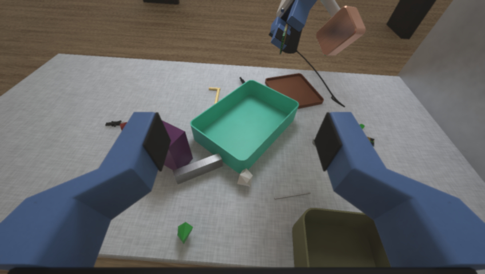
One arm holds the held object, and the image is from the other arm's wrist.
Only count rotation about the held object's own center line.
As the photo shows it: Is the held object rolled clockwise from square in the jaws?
no
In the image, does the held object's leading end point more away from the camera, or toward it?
toward
